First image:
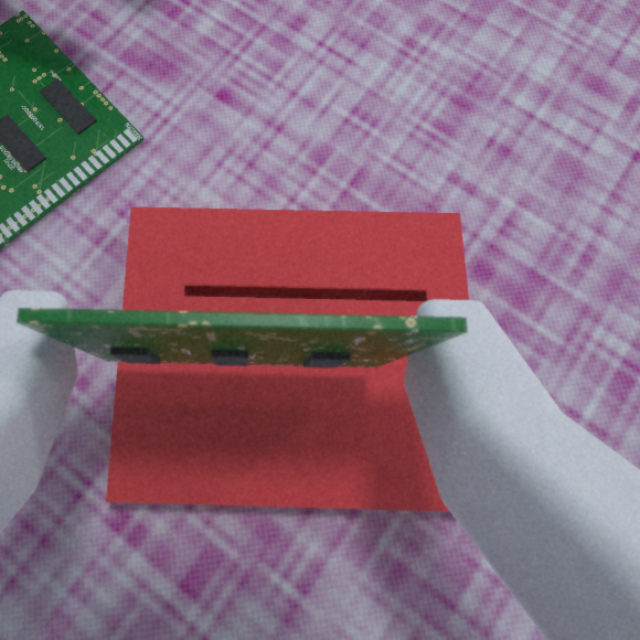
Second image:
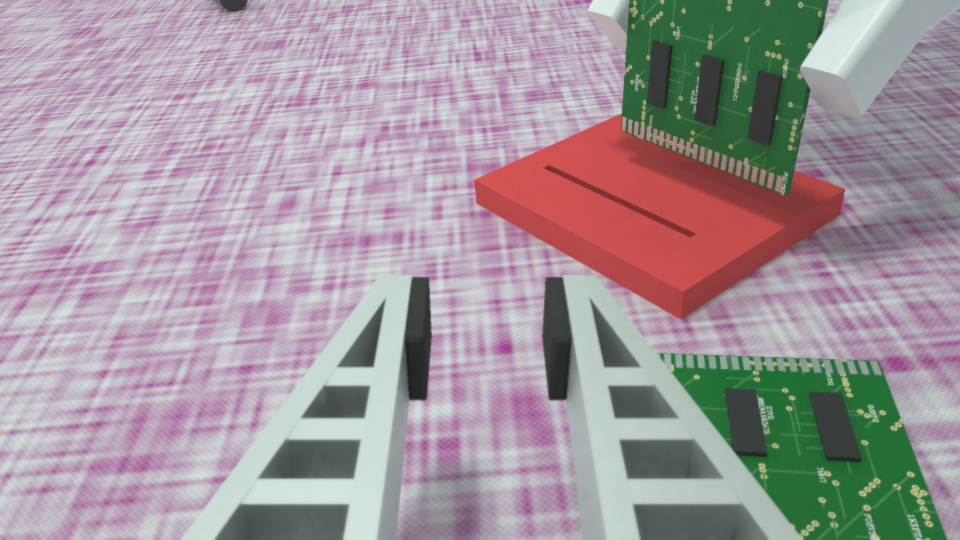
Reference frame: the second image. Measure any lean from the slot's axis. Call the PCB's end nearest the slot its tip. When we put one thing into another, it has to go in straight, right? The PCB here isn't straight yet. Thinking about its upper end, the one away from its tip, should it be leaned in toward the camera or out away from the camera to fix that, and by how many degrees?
In toward the camera, 3 degrees.
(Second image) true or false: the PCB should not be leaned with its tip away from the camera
false
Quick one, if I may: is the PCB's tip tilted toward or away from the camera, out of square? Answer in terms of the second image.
Toward
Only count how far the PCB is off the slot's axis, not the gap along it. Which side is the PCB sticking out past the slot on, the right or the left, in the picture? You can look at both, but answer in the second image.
right
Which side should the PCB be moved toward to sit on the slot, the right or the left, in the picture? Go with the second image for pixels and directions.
left
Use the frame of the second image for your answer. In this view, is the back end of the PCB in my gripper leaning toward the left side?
No
